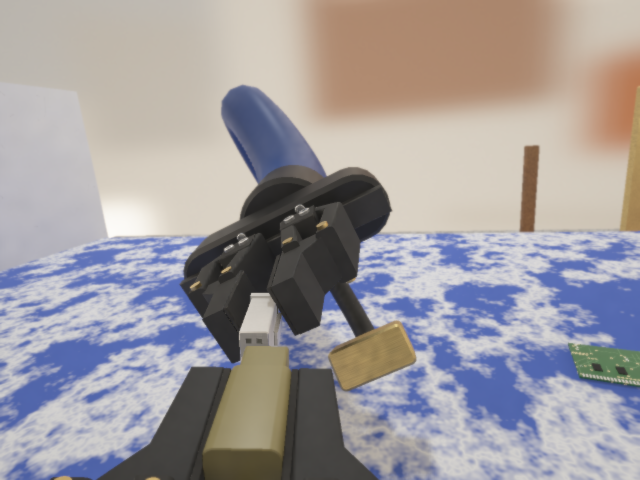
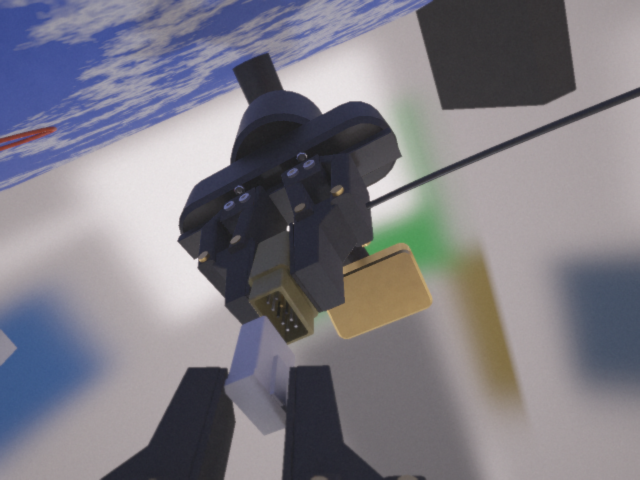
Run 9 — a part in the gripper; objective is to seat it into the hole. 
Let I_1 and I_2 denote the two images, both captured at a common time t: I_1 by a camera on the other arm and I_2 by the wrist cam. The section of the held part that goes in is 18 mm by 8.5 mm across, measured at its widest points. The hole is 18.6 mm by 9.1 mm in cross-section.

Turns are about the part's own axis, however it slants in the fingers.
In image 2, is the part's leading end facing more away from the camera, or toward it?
away
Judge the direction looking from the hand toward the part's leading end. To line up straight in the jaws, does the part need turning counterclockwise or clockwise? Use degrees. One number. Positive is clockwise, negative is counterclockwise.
+27.2
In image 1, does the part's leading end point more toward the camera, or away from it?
toward
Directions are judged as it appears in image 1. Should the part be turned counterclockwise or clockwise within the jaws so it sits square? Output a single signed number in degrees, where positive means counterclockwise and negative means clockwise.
+27.2
